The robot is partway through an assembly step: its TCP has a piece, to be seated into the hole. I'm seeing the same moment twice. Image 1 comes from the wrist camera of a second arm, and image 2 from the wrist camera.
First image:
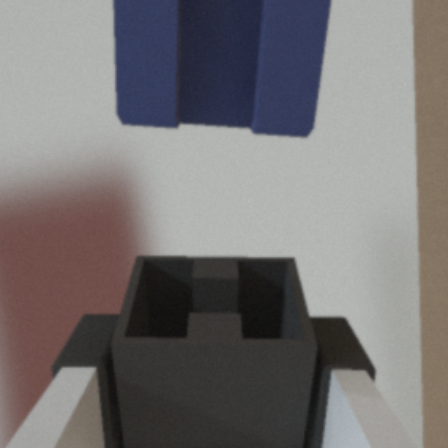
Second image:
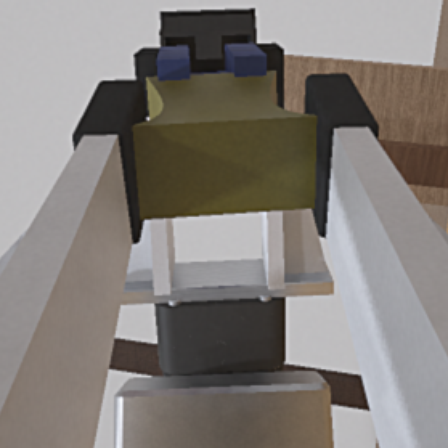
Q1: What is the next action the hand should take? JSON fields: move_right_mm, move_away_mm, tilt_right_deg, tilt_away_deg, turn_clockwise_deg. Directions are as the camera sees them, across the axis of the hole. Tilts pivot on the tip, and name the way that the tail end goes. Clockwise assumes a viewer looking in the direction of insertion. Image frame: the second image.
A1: {"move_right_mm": 0.3, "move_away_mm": 4.8, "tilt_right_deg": -3, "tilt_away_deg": 8, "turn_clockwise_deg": 0}
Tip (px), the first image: x=215, y=123
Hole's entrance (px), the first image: x=215, y=294
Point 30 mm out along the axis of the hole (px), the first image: x=217, y=96
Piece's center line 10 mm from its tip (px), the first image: x=219, y=43
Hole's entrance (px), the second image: x=210, y=77
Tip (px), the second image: x=209, y=89
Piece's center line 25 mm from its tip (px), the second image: x=214, y=111
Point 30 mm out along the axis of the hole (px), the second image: x=210, y=112
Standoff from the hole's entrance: 25.6 mm
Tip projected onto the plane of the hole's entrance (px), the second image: x=208, y=62
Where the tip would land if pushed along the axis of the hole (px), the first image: x=214, y=281
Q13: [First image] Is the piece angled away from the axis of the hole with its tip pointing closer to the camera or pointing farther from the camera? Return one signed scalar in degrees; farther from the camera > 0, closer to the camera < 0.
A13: -7.6
